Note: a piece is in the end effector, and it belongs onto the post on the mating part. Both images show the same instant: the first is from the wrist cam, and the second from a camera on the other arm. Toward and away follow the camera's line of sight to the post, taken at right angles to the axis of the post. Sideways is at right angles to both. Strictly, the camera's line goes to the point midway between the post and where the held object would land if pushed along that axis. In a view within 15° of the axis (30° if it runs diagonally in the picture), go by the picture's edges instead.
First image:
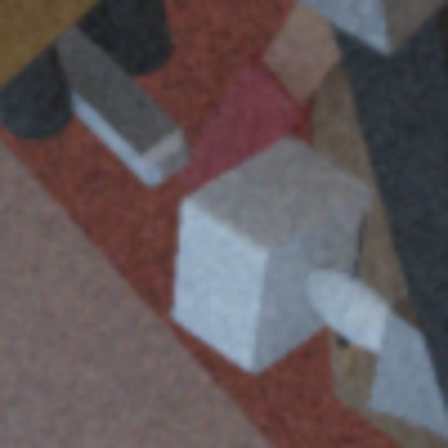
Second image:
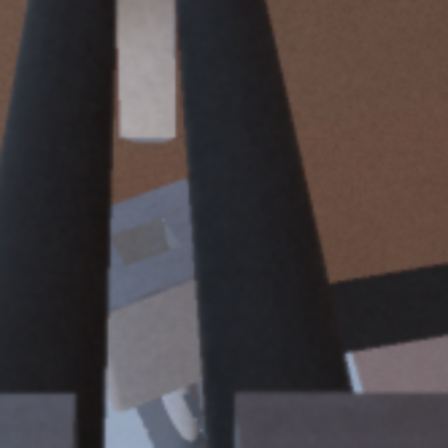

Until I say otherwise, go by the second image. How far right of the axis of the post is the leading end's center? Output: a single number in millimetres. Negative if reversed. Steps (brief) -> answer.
Leading end at (144, 240), post at (148, 132)
Gap along the axis ≈ 11.4 mm
Pushed straight on, it lands at (142, 139)
Its miss has a component of 7.1 px left
Scale that way ≈ 10.1 px/mm
Offset = 7.1 / 10.1 = 0.7 mm
Answer: -0.7
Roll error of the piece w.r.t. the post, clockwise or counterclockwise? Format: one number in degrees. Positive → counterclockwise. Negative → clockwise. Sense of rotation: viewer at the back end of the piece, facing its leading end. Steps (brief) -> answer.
Across its leading end, its midline runs from (66, 269) to (219, 212)
Matched to the post, that would run from (63, 252) to (225, 228)
So it's rolled about 21° clockwise
Answer: -21
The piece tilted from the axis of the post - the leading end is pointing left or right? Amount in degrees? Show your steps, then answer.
Leading end at (144, 240)
20 mm back along its center line: (182, 406)
If it were straight, that would be at (147, 407)
The difference has a component of 34.5 px right
At about 9.55 px/mm, that's 34.5 / 9.55 = 3.6 mm
Its back end leans asin(3.6 / 20) = 10° that way, so its leading end points left
Answer: Left, 10 degrees
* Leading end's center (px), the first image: (231, 227)
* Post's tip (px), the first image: (172, 164)
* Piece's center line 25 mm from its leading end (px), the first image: (419, 352)
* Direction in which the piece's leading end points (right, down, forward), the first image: [-0.80, -0.53, 0.29]
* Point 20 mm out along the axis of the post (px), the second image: (152, 306)
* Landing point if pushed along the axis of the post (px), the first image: (165, 160)
